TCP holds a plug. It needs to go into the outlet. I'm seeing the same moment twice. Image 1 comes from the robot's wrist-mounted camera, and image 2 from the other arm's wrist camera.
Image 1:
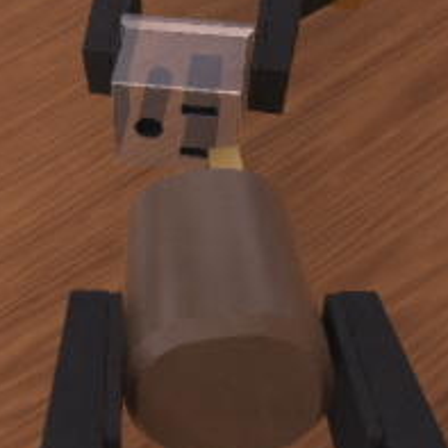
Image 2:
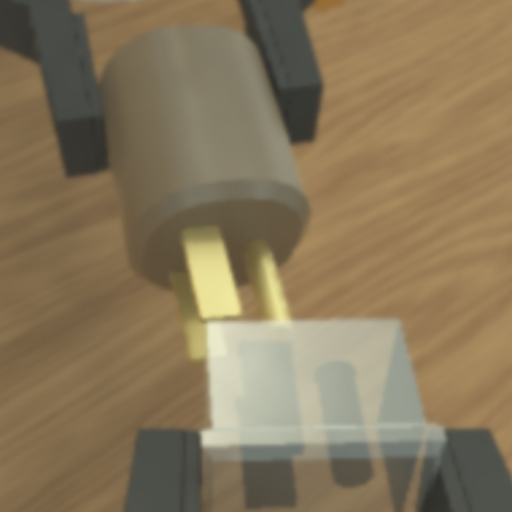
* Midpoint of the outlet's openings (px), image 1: (175, 131)
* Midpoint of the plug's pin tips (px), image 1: (201, 177)
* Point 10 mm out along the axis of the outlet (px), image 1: (169, 163)
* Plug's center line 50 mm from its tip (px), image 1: (223, 354)
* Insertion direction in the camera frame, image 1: [0.15, -0.69, 0.71]
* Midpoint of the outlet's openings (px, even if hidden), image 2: (296, 375)
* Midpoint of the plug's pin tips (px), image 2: (245, 338)
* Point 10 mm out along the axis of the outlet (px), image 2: (289, 327)
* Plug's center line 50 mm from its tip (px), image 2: (187, 113)
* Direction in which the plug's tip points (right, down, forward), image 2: [0.20, 0.80, -0.56]
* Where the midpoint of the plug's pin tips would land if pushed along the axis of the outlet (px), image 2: (250, 388)
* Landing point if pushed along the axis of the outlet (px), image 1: (206, 143)
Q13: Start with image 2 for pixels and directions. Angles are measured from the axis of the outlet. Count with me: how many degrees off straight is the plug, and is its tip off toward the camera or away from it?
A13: 14 degrees, away from the camera.
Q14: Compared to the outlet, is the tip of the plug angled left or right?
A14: Right.
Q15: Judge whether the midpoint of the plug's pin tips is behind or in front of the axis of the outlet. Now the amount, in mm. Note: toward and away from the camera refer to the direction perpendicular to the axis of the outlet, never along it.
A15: Behind, 1.9 mm
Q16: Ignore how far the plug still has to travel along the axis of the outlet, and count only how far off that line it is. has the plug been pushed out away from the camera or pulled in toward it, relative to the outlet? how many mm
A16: pushed out away from the camera, 1.9 mm
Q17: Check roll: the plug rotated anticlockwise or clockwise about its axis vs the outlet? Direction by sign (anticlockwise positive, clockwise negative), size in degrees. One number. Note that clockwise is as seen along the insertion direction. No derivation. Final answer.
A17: +7
